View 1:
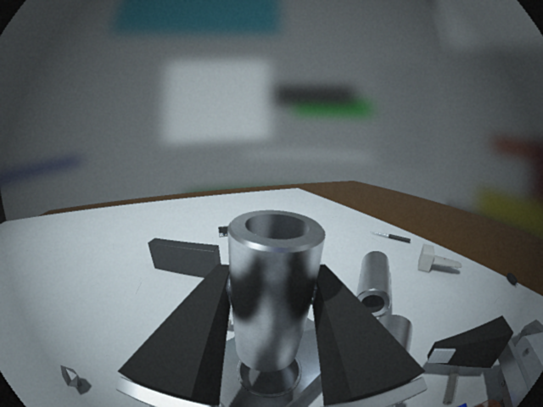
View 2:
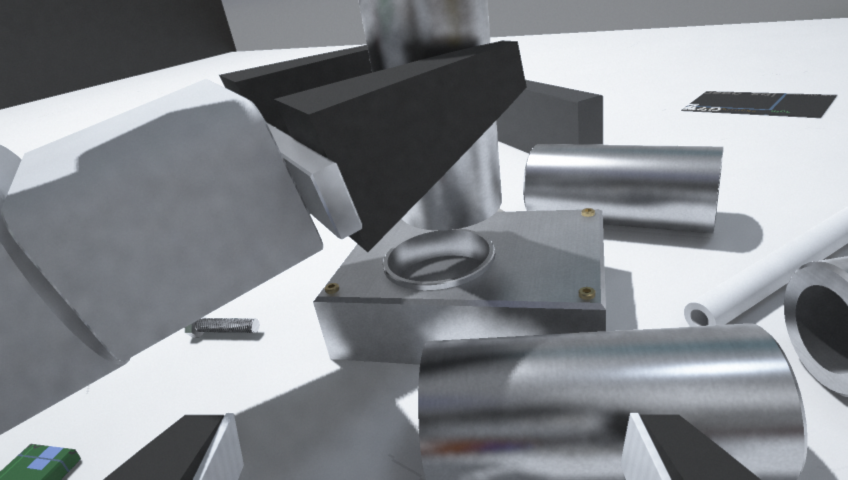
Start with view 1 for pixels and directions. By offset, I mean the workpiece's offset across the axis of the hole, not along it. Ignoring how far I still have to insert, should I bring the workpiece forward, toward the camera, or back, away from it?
I should bring it forward.
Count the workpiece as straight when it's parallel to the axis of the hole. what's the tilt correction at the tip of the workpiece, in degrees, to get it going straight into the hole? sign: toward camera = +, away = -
+2°
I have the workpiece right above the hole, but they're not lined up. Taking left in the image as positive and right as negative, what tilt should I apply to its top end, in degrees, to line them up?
4°
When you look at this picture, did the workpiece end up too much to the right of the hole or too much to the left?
left
